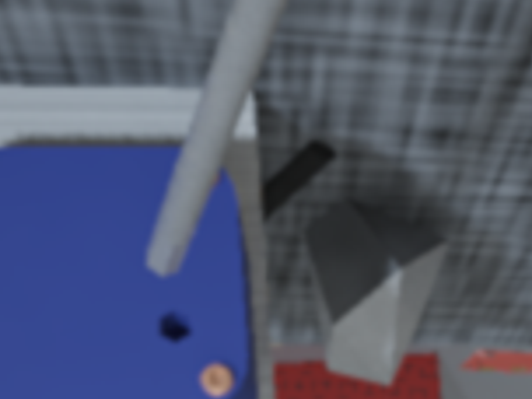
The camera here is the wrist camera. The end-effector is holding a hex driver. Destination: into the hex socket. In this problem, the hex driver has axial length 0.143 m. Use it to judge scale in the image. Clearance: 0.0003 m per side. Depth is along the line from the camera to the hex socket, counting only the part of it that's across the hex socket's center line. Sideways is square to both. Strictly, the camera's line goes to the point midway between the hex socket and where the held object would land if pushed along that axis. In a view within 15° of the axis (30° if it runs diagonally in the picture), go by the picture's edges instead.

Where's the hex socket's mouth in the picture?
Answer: (174, 326)
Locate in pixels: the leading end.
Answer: (162, 262)
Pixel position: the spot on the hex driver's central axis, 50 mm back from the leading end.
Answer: (240, 53)
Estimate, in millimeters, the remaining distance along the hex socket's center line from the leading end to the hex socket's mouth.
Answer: 21.5 mm
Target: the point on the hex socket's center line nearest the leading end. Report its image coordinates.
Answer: (154, 277)
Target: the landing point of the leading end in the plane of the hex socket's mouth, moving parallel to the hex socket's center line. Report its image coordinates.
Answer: (181, 312)
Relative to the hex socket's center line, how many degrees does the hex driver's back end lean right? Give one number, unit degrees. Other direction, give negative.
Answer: 21
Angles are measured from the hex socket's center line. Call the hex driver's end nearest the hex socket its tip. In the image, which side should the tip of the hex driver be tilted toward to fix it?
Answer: Right
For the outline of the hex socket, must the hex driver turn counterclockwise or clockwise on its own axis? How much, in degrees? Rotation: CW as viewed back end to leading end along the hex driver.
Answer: Hard to tell from this view: probably between 3 degrees clockwise and 25 degrees counterclockwise. A closer look or another angle would help.
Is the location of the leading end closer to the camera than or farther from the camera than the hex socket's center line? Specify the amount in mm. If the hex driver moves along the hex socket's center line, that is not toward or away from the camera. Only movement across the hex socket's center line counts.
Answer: Farther, 2.0 mm
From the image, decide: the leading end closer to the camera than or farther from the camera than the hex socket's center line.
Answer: Farther
